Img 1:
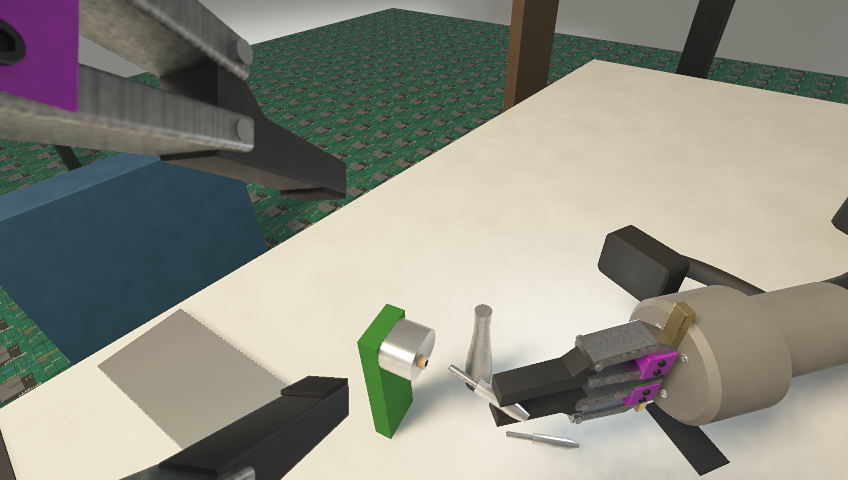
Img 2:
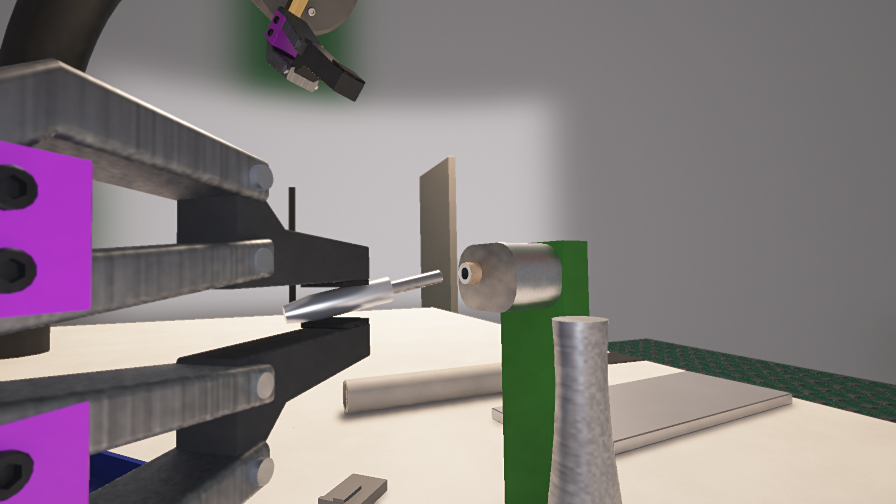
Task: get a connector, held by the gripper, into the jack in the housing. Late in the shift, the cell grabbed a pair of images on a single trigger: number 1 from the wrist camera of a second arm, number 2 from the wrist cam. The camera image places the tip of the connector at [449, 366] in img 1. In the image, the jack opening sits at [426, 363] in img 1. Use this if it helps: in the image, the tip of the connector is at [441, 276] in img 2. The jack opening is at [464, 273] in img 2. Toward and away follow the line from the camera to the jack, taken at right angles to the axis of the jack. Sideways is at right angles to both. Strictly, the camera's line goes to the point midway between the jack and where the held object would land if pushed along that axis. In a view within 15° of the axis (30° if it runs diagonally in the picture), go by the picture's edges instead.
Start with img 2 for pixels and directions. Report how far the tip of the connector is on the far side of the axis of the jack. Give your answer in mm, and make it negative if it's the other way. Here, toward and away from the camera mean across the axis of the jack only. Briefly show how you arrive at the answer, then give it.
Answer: Img 2: tip at [441, 276], jack at [464, 273]
Img 1: tip at [449, 366], jack at [426, 363]
Let g be the gap along the axis, d the offset away from img 2's camera, and s the offset downward in img 2
s ≈ 0.7 mm
In img 2 it looks 7.7 mm out along the axis: 0.81 g + 0.59 d = 7.7
In img 1 it looks -3.3 mm across the axis (down is positive): 0.86 d + 0.5 s = -3.3
Solving: g = 12.6 mm, d = -4.2 mm
Answer: -4.2
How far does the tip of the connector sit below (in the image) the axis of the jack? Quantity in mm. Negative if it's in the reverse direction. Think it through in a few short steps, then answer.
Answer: Tip at [441, 276], jack at [464, 273]
Gap along the axis ≈ 12.6 mm
Pushed straight in, it lands at [472, 275]
Its miss has a component of 1.9 px down in the image
Scale that way ≈ 2.95 px/mm
Offset = 1.9 / 2.95 = 0.6 mm
Answer: +0.6
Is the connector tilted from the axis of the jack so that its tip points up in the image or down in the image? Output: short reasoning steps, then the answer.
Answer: Tip at [441, 276]
30 mm back along its center line: [350, 298]
If it were straight, that would be at [351, 278]
The difference has a component of 20.1 px down in the image
At about 3.52 px/mm, that's 20.1 / 3.52 = 5.7 mm
Its back end leans asin(5.7 / 30) = 11° that way, so its tip points up in the image
Answer: Up
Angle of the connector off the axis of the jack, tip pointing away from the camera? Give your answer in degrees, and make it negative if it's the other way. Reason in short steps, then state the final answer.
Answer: If it were straight, the connector would be seen about 57° from end-on
It's seen about 64° from end-on
Its back end leans 64 - 57 = 7° farther from the camera, so its tip points closer to the camera
Answer: -7
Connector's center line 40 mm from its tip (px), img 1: [513, 409]
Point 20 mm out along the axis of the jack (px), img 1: [458, 377]
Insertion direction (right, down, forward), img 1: [-0.89, -0.27, 0.37]
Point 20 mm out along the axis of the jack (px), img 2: [414, 274]
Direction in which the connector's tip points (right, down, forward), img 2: [0.87, -0.19, 0.46]
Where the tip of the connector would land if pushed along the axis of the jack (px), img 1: [429, 358]
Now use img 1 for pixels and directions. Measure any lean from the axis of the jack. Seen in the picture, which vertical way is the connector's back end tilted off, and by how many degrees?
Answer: Down, 11°
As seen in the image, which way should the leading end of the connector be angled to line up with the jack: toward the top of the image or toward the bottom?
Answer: bottom
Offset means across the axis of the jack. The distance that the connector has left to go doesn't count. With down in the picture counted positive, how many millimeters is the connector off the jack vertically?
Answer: -3.3 mm
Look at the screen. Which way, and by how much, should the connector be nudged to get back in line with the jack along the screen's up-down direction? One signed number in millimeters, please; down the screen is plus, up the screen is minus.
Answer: +3.3 mm
